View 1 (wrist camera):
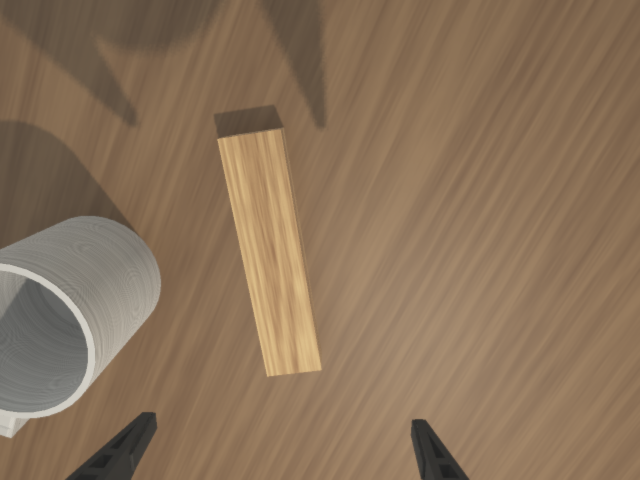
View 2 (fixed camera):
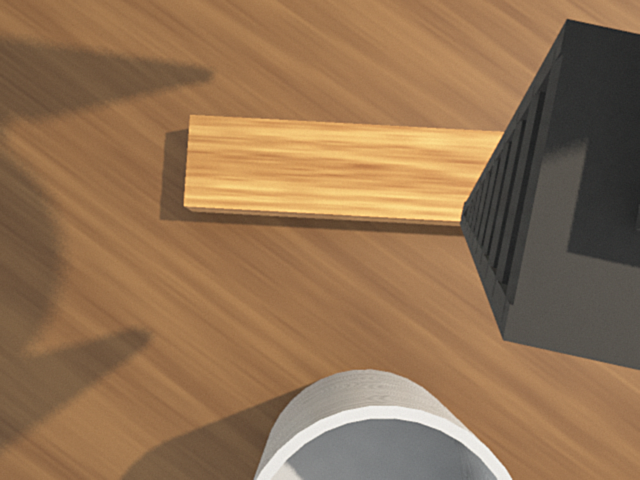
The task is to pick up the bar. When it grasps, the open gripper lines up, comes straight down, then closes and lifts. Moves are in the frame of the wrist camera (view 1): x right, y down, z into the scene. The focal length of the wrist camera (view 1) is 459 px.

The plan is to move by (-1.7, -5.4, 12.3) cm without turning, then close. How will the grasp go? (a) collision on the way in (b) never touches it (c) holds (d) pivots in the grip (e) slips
c
